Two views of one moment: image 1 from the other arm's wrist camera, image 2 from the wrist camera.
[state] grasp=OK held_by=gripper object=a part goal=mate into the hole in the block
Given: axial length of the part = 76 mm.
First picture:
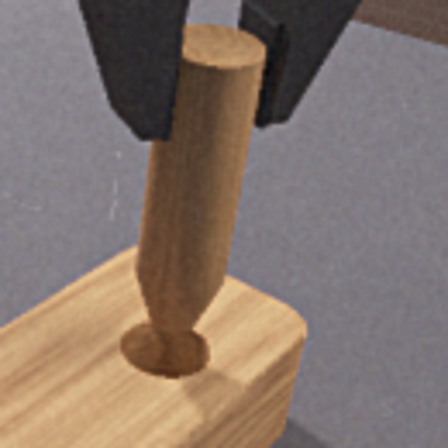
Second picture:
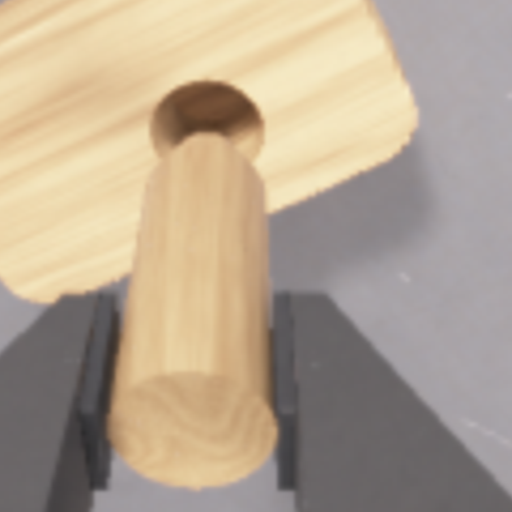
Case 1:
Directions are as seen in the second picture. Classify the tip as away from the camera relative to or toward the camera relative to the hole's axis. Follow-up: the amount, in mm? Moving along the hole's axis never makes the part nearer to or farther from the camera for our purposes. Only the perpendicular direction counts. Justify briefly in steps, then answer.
The second picture: tip at (207, 162), hole at (207, 132)
The first picture: tip at (173, 316), hole at (165, 348)
Let g be the gap along the axis, d the offset away from the second picture's camera, and s the offset to the right in the second picture
s ≈ 0.4 mm
In the second picture it looks 5.9 mm out along the axis: 0.47 g + 0.88 d = 5.9
In the first picture it looks 8.4 mm out along the axis: 0.79 g - 0.55 d + 0.28 s = 8.4
Solving: g = 11.1 mm, d = 0.8 mm
Answer: Away, 0.8 mm
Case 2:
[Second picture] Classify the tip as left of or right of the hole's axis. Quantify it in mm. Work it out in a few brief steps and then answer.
Tip at (207, 162), hole at (207, 132)
Gap along the axis ≈ 11.1 mm
Pushed straight in, it lands at (209, 136)
Its miss has a component of 1.8 px right
Scale that way ≈ 4.8 px/mm
Offset = 1.8 / 4.8 = 0.4 mm
Answer: Right, 0.4 mm
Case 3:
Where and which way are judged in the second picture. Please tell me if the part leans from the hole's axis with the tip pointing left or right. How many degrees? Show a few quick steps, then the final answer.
Tip at (207, 162)
50 mm back along its center line: (198, 317)
If it were straight, that would be at (198, 317)
The difference has a component of 0.2 px left
At about 6.42 px/mm, that's 0.2 / 6.42 = 0.0 mm
Its rear end leans asin(0.0 / 50) = 0° that way
Answer: 0°
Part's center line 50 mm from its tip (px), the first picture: (199, 146)
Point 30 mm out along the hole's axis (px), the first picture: (179, 254)
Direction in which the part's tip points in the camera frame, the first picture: [-0.12, 0.82, 0.56]
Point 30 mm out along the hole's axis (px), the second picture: (202, 208)
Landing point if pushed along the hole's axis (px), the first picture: (168, 350)
